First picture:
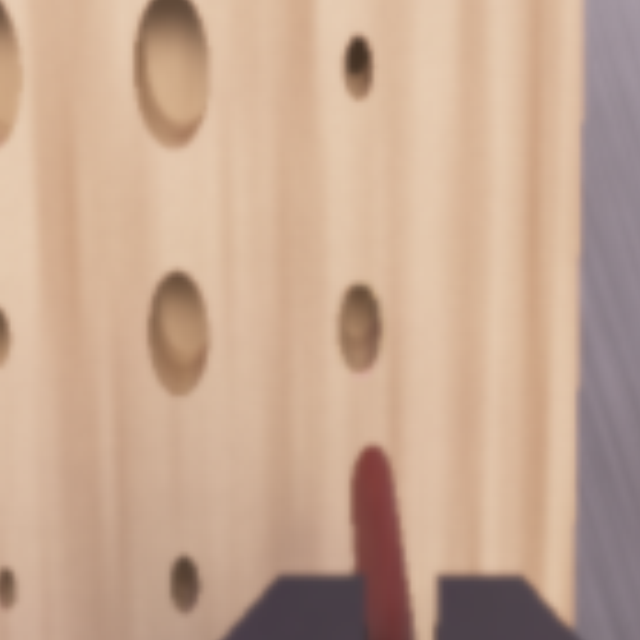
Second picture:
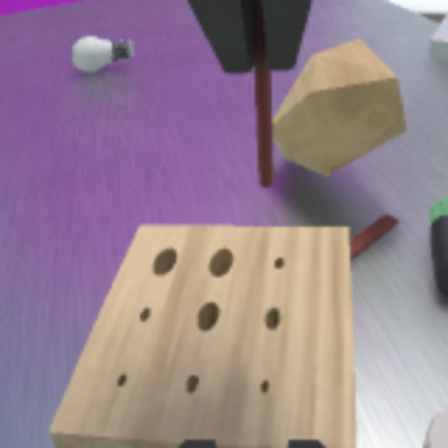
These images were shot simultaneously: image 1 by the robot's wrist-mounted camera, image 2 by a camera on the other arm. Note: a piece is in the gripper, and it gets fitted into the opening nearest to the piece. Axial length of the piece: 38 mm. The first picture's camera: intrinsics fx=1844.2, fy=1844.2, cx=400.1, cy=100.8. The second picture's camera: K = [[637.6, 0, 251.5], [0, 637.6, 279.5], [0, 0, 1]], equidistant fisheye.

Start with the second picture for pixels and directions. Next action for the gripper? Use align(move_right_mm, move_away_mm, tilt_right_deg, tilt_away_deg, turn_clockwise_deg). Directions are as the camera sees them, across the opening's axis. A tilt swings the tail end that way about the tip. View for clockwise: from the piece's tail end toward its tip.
align(0.2, -0.1, 0, 1, 0)
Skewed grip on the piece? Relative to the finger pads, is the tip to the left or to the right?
left
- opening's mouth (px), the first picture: (359, 330)
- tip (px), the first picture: (372, 496)
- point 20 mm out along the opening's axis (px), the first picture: (368, 417)
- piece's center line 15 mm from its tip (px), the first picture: (384, 605)
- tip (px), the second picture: (266, 179)
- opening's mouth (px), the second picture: (273, 317)
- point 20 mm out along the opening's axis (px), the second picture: (270, 242)
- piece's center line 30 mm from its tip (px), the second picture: (260, 29)
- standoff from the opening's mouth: 34.5 mm
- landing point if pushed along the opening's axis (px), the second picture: (272, 317)
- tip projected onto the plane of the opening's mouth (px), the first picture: (357, 329)
